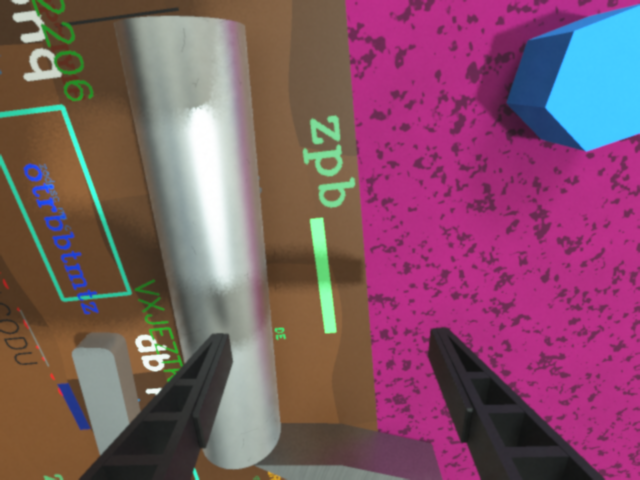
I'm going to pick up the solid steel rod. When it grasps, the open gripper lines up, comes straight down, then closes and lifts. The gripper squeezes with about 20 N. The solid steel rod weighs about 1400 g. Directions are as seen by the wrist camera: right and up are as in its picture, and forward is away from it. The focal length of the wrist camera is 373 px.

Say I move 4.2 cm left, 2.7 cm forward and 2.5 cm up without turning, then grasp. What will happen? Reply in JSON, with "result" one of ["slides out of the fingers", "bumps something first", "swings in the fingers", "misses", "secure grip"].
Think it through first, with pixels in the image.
Open fingertips: (141, 265) and (301, 261)
Their height above the table: 1.3 cm
Way in: clear.
The fingers overlap it by 2.4 cm from their tips.
Width at the pads: 3.6 cm
Once gripped, the pads press on it head-on.
Weight: about 1400 g
Center of mass: (218, 275), 0.3 cm horizontally from the middle of where it's gripped
The pads can hold that.
Answer: {"result": "secure grip"}

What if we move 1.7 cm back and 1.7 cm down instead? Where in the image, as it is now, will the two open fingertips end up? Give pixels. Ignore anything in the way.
(216, 426) and (446, 421)

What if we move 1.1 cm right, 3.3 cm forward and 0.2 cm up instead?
(275, 320) and (431, 316)

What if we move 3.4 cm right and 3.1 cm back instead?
(341, 383) and (607, 377)

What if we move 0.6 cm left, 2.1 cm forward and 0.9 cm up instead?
(228, 308) and (396, 304)
